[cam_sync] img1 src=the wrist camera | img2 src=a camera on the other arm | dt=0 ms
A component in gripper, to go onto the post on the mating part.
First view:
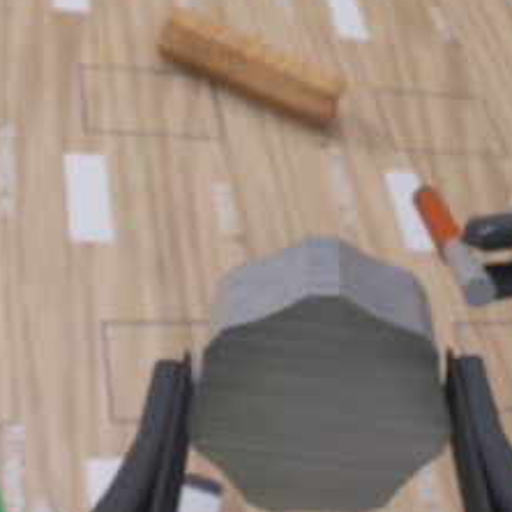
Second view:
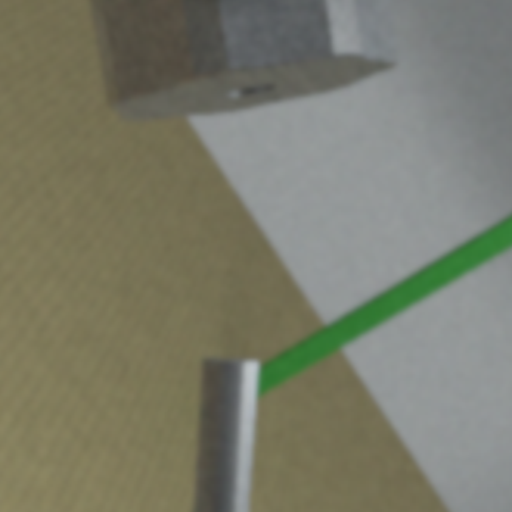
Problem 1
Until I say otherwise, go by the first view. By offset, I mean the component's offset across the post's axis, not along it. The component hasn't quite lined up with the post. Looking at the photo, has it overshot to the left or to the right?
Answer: It has overshot to the left.
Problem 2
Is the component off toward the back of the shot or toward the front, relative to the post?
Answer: Toward the front
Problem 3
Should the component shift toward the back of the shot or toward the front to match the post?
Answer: Toward the back
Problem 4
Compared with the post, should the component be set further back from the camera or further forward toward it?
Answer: Further back
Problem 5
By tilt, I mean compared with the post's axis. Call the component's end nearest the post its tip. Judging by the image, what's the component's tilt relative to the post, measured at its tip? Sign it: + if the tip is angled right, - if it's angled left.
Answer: 3°
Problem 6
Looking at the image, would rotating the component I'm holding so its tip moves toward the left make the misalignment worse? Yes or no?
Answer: No
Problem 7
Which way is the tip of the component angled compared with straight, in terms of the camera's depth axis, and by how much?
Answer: Toward the camera, 13°
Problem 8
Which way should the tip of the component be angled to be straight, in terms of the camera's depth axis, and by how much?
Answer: Away from the camera, 13°
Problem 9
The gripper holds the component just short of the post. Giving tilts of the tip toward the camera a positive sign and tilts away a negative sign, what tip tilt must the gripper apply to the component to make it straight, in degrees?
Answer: -13°
